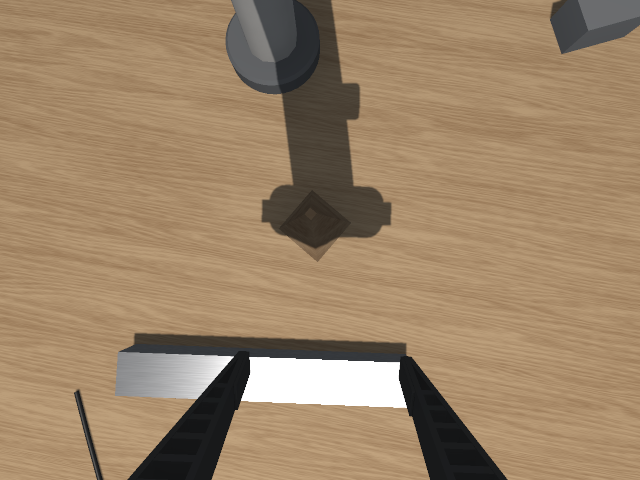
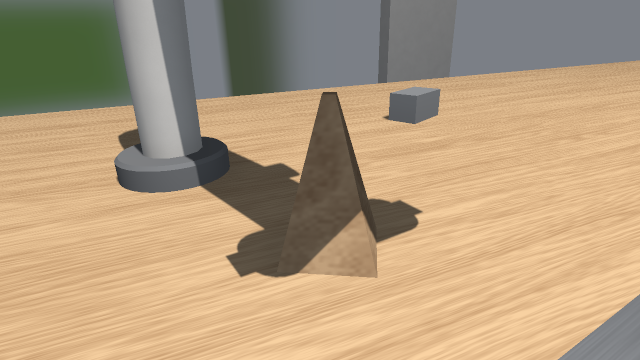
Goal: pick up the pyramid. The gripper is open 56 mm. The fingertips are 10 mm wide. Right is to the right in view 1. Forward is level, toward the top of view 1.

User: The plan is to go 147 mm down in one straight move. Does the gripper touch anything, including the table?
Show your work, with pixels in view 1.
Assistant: Path of the gripper's tip: (324, 364) to (325, 308)
Height above the table: 197 mm to 50 mm
Nothing is in the way.
Answer: No
